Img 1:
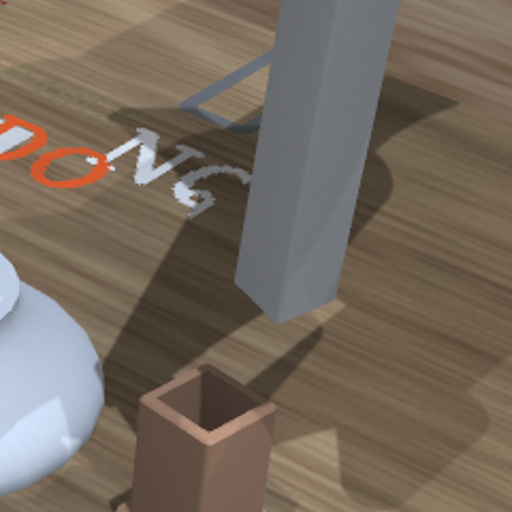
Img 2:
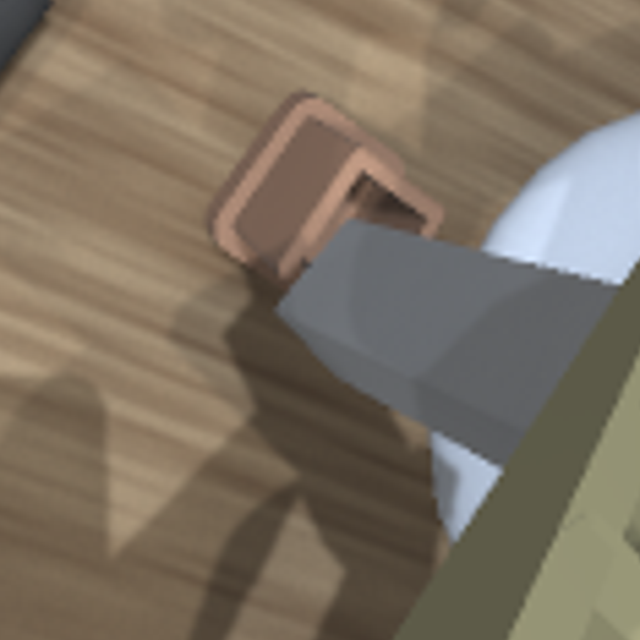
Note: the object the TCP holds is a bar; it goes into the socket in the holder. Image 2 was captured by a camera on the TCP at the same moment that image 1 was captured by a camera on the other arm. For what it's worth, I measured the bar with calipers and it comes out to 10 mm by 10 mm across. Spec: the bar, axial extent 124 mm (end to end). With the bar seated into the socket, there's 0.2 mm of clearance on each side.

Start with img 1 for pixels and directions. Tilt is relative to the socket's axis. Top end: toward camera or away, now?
toward
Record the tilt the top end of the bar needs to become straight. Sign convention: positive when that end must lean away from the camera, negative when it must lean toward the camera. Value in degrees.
9°
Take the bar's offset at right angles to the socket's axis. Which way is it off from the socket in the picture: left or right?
Right
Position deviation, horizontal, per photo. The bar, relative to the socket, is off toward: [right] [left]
Right
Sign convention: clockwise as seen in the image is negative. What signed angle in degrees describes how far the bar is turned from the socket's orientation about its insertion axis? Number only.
-9
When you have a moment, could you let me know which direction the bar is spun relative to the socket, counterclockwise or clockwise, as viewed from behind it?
Clockwise
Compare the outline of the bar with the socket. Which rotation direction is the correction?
Counterclockwise
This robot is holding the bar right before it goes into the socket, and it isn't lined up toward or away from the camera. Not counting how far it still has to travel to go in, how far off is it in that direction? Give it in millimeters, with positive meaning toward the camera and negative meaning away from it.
+1.2 mm
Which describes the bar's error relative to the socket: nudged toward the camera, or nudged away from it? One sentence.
It's nudged toward the camera.
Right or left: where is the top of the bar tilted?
right
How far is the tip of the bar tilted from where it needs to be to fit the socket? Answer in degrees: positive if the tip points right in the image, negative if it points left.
-2°
